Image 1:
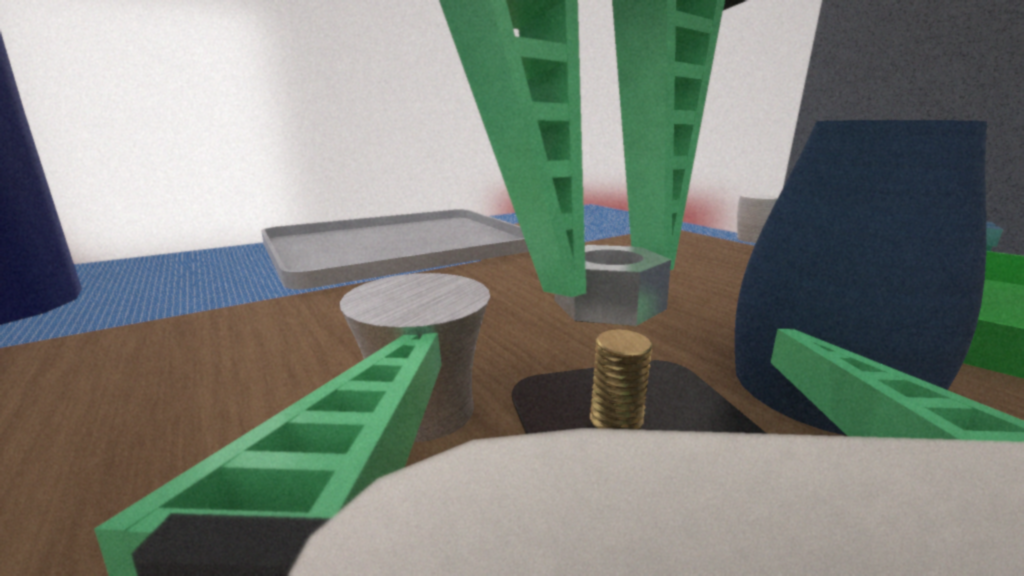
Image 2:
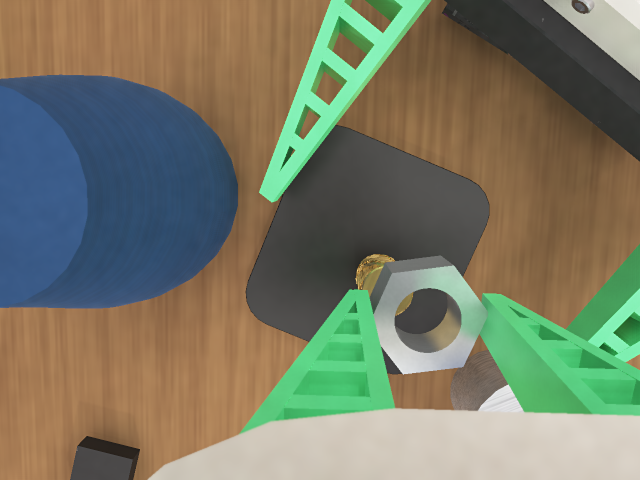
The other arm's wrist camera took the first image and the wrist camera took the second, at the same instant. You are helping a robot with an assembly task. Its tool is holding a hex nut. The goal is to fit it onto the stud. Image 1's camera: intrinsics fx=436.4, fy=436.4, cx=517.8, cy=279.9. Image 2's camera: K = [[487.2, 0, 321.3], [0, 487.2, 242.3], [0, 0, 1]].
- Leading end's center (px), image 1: (608, 305)
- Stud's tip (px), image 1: (624, 340)
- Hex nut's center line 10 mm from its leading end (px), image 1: (610, 270)
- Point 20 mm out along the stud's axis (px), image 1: (631, 273)
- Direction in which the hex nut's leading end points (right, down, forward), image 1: [0.02, 0.95, 0.30]
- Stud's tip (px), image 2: (387, 291)
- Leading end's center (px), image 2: (417, 305)
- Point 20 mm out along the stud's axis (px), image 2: (397, 308)
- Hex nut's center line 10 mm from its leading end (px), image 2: (425, 316)
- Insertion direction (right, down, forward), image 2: [0.01, -0.11, 0.99]
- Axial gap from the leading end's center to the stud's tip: 11.9 mm
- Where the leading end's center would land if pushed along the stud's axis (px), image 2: (409, 295)
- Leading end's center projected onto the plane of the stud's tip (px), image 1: (605, 345)

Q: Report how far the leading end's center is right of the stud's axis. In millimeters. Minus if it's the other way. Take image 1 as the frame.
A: -5.0

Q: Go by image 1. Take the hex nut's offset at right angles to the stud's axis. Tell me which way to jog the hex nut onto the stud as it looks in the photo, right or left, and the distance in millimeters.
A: Right, 5.0 millimeters

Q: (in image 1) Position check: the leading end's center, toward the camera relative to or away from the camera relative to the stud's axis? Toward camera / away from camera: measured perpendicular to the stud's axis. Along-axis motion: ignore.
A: Toward

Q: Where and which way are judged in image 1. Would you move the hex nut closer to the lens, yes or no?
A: No

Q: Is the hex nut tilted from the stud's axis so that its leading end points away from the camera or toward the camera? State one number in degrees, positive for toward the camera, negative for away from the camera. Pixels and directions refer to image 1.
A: 1

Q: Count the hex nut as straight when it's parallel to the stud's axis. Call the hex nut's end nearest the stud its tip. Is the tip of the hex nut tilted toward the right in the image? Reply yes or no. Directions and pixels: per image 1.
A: yes

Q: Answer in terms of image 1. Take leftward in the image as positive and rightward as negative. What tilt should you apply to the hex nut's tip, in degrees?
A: 2°
